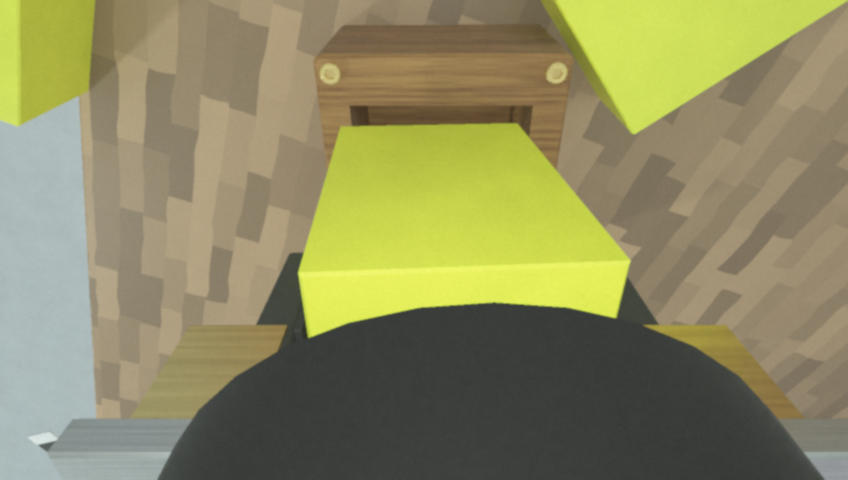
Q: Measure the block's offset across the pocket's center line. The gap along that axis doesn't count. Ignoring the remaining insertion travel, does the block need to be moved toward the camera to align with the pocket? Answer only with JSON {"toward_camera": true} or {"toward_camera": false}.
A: {"toward_camera": false}

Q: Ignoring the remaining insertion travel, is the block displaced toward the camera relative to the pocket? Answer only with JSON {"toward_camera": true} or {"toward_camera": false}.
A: {"toward_camera": true}

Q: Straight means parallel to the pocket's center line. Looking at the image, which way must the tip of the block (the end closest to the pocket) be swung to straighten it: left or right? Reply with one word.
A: right

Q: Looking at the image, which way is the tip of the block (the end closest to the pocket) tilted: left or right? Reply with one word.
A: left

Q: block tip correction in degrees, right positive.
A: 5

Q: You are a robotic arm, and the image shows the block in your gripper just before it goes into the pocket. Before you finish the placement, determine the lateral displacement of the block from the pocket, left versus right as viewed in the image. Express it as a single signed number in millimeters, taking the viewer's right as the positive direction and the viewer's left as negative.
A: -3.8 mm

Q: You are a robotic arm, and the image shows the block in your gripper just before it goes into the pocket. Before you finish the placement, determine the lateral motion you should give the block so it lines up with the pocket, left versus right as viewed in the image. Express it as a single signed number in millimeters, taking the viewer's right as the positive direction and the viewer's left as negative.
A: +3.8 mm

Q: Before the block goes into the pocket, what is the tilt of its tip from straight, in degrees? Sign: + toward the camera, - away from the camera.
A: -4°

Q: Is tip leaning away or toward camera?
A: away
